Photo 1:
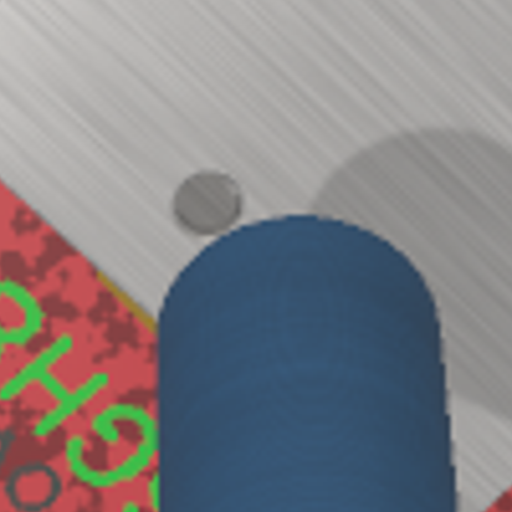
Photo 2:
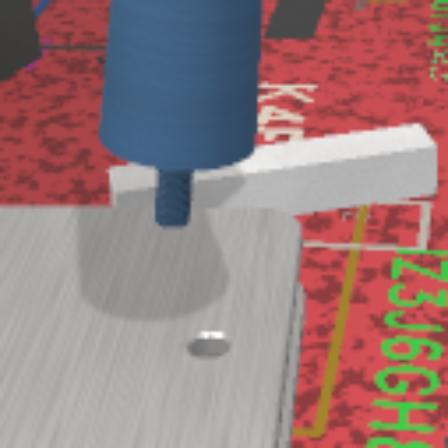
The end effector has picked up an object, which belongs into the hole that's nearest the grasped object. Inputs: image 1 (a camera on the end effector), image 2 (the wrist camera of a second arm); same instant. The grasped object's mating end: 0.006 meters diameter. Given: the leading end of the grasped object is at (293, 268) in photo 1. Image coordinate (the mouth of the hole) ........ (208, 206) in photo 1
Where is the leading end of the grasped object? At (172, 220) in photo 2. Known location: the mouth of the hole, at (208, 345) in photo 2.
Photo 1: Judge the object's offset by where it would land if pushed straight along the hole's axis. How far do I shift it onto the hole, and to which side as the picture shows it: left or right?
7 mm to the left

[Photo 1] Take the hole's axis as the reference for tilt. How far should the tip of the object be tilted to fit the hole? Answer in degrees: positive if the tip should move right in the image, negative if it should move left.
-4°

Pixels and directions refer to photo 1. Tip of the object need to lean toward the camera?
No
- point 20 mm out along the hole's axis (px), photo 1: (216, 269)
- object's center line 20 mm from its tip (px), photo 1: (300, 372)
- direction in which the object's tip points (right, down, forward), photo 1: [-0.01, -0.36, 0.93]
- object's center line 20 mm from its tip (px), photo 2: (179, 108)
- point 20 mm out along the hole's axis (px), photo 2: (200, 242)
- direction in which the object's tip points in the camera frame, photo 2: [-0.07, 0.92, 0.40]
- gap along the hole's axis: 21 mm
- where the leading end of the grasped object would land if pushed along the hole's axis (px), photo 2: (181, 327)
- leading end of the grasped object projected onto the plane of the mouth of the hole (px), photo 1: (278, 202)
